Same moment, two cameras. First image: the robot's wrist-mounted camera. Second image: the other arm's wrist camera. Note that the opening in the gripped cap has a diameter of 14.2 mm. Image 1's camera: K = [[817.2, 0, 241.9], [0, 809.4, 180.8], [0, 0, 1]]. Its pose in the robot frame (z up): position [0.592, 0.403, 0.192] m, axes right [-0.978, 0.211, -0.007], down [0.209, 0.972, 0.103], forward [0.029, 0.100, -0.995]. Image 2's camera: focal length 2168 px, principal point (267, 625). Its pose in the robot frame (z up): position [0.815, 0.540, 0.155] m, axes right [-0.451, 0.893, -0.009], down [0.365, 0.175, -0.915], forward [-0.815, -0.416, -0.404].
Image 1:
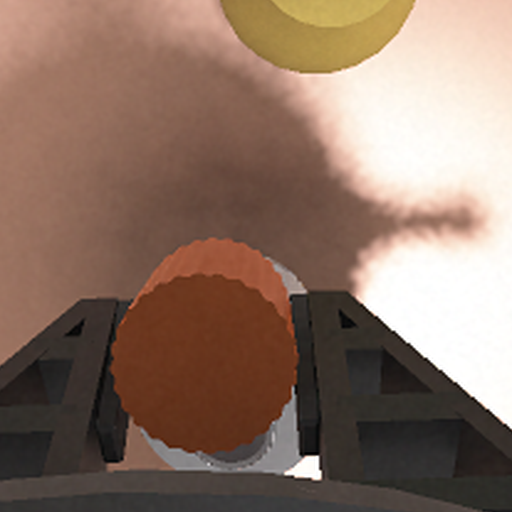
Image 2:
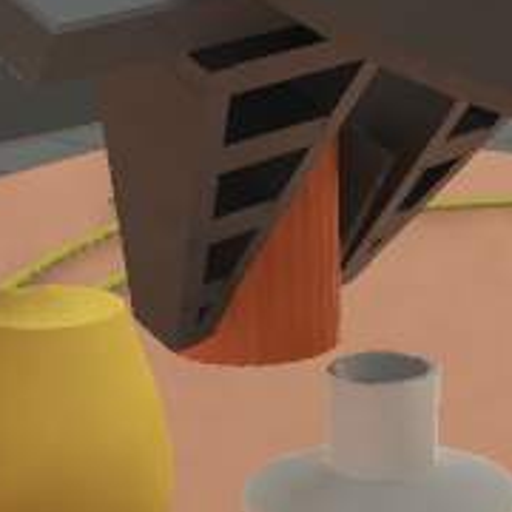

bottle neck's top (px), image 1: (230, 427)
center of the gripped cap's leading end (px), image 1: (216, 309)
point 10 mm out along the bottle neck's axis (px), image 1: (229, 460)
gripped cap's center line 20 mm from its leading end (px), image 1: (206, 353)
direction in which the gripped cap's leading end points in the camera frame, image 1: [0.02, -0.08, 1.00]
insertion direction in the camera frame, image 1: [0.01, -0.10, 0.99]
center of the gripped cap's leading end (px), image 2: (254, 341)
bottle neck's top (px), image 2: (383, 366)
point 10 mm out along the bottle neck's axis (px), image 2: (384, 277)
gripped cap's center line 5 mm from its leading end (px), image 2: (253, 298)
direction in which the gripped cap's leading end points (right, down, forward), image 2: [0.04, 0.91, 0.40]
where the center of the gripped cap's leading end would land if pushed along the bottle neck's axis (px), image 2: (254, 344)
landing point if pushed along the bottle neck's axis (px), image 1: (216, 309)
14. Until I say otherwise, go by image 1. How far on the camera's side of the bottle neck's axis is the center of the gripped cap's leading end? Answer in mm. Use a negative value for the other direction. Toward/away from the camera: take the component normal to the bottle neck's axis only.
16.5
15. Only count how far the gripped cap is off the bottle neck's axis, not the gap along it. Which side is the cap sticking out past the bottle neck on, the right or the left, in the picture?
left
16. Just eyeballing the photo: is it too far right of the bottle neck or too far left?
It's too far left.
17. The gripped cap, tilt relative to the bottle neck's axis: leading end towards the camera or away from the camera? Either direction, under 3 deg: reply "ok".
ok
